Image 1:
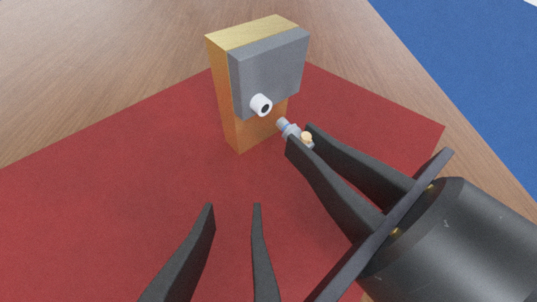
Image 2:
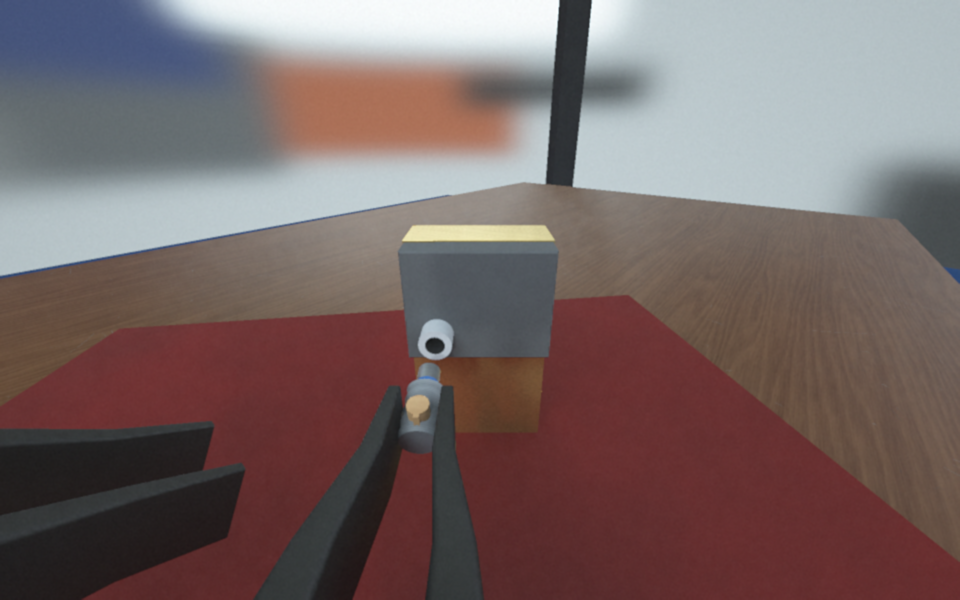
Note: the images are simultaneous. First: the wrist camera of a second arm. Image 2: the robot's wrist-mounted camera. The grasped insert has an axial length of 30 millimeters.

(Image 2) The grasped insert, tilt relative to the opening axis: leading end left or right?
left
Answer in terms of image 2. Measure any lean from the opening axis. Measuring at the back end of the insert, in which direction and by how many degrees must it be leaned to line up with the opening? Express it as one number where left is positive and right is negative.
+2°
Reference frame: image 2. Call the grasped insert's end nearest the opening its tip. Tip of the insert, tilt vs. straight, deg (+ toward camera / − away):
10°
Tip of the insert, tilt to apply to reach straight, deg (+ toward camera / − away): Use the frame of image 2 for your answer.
-10°
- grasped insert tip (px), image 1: (279, 120)
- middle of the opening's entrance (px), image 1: (265, 108)
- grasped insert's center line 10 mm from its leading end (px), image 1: (288, 130)
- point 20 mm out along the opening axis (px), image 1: (282, 123)
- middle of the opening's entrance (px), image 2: (434, 345)
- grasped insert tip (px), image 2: (429, 370)
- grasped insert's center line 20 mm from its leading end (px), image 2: (422, 414)
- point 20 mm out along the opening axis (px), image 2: (428, 375)
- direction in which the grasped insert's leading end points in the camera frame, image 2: [0.00, -0.59, 0.80]
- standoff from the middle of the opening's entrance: 16.8 mm
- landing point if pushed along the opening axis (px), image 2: (434, 345)
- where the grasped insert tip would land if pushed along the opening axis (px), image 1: (265, 108)
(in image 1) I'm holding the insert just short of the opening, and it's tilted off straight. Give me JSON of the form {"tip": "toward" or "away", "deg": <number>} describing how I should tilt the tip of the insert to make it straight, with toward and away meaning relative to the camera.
{"tip": "away", "deg": 9}
